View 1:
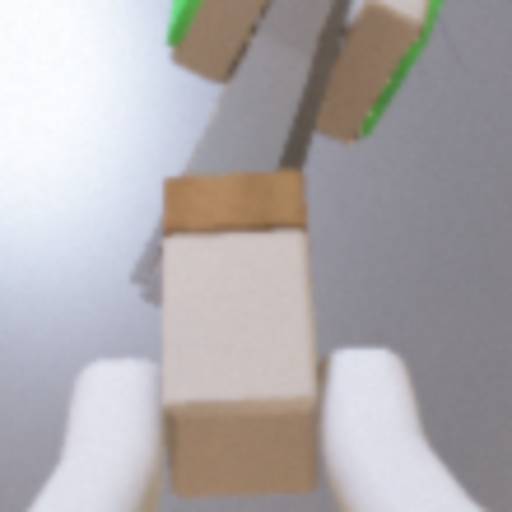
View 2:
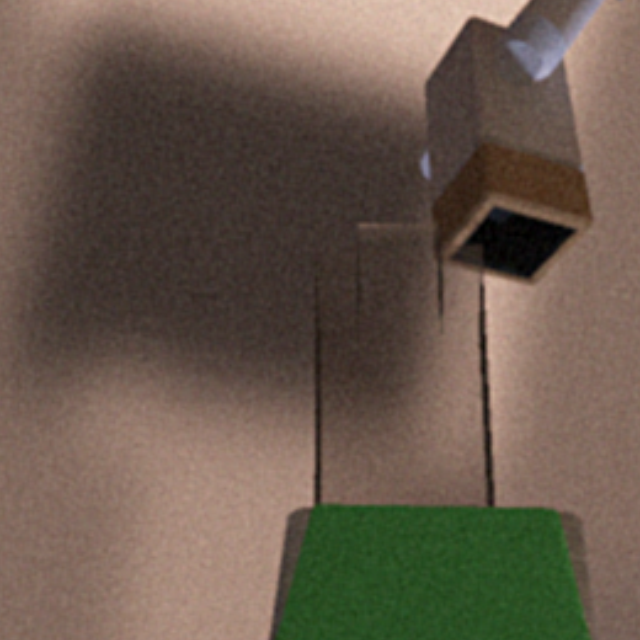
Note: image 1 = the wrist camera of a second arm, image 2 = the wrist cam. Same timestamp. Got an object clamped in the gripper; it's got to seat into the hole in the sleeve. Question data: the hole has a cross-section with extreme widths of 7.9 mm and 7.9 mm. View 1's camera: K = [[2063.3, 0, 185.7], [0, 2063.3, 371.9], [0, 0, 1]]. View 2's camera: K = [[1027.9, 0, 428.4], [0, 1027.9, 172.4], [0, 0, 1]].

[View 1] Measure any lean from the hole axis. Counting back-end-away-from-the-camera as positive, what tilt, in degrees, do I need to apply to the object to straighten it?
-7.0 degrees
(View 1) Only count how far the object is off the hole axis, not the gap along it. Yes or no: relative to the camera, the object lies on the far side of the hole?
Yes
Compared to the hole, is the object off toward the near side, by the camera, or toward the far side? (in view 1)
Toward the far side, 10 mm.
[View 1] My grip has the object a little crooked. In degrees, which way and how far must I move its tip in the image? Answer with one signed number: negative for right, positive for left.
-15.2°
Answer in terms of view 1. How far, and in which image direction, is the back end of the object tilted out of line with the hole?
15.2° to the right
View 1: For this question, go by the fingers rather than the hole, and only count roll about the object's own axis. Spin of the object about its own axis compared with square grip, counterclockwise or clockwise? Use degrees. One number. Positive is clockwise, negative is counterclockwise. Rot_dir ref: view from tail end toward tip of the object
0.0
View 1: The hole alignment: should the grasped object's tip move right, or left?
right
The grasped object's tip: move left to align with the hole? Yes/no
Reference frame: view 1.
no
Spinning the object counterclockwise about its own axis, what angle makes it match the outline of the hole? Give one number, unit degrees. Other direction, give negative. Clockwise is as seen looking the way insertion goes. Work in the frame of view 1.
-25.0
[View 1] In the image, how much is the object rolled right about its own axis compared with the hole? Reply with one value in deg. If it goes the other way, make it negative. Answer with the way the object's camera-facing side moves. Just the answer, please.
25.0
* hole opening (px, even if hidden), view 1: (235, 219)
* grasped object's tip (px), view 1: (190, 291)
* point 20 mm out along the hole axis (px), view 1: (229, 53)
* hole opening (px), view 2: (512, 244)
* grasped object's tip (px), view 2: (398, 254)
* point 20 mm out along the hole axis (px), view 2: (536, 449)
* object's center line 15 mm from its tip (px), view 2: (401, 372)
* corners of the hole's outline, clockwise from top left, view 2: (495, 209), (572, 230), (528, 276), (454, 257)
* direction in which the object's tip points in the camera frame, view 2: [-0.04, -0.54, 0.84]
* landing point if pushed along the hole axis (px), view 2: (398, 244)
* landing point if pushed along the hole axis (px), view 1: (190, 301)
